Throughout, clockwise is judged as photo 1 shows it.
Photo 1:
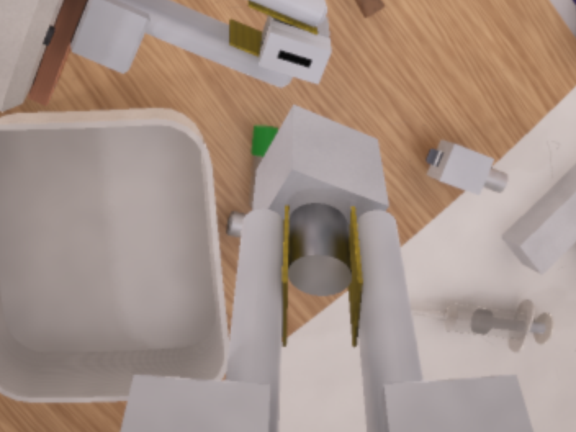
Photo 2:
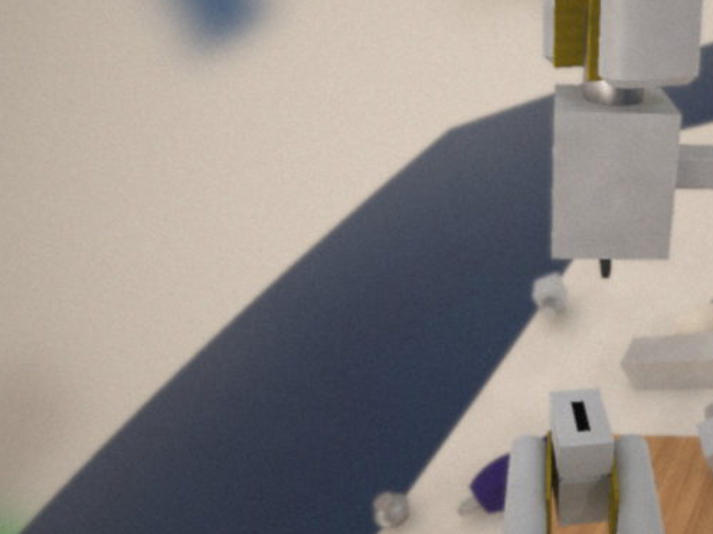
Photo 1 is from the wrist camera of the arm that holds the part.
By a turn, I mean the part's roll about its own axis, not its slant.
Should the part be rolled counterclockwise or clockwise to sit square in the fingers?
counterclockwise
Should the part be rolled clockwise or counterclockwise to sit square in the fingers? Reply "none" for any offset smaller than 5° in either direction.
counterclockwise
